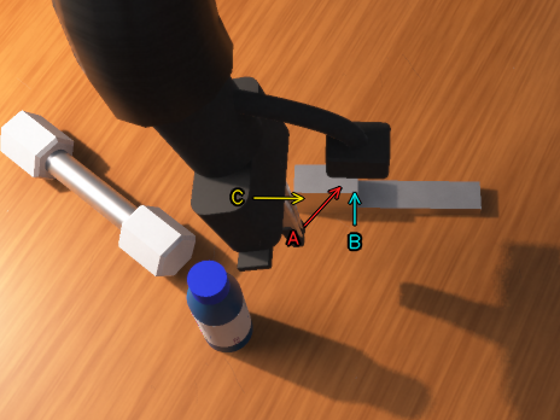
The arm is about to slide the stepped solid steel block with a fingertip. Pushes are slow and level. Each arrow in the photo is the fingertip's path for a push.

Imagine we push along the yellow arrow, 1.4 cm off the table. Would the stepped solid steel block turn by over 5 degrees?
No.
